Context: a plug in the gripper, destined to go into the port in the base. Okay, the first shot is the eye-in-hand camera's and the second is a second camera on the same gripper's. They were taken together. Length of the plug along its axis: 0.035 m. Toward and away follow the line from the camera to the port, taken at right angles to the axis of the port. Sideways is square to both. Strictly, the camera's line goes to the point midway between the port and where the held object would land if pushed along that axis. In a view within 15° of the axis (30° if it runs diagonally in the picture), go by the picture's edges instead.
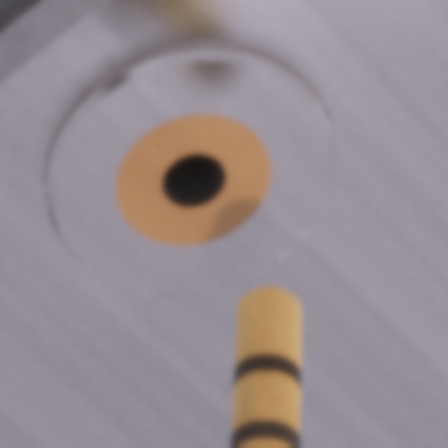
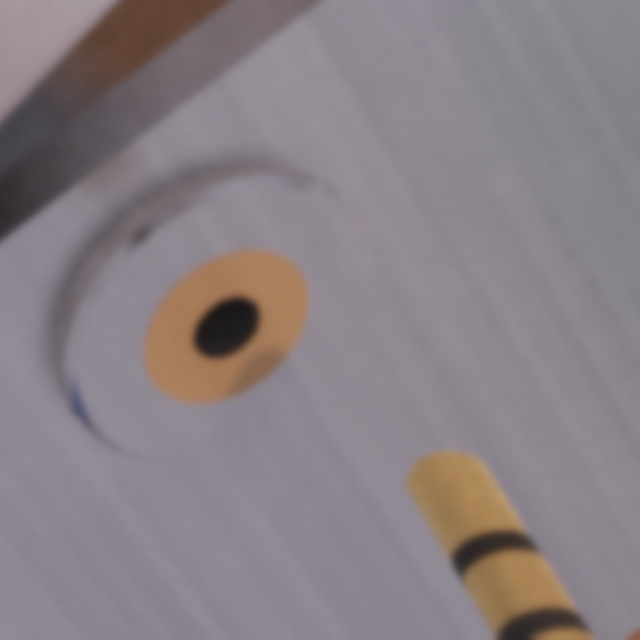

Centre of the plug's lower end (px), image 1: (269, 299)
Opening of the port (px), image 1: (193, 180)
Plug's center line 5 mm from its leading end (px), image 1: (267, 388)
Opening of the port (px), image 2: (226, 327)
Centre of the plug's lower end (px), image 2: (438, 466)
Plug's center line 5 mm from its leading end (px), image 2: (502, 570)
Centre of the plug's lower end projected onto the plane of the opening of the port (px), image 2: (275, 315)
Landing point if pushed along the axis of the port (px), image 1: (240, 169)
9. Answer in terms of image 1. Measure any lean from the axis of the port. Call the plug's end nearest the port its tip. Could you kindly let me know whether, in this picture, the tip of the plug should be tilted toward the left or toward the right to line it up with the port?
The tip should be tilted toward the left.
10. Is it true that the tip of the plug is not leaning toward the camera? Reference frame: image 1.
No
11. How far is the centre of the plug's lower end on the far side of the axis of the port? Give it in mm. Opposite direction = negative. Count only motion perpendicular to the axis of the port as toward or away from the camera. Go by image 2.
1.8
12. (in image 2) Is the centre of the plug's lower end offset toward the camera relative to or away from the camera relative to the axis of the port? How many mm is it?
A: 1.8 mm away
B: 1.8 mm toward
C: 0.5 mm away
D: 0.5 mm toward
A
